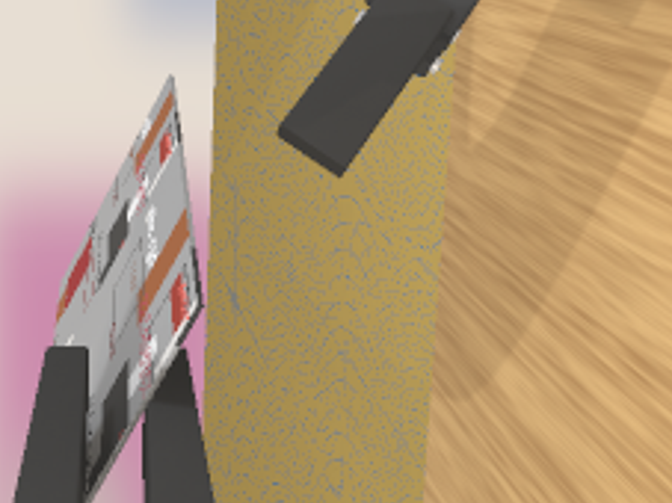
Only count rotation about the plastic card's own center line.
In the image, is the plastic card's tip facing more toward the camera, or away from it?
Away

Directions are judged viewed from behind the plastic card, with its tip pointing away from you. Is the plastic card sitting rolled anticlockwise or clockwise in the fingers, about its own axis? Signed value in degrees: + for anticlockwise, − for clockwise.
-25

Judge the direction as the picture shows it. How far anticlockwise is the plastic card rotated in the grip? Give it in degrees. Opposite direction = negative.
-25
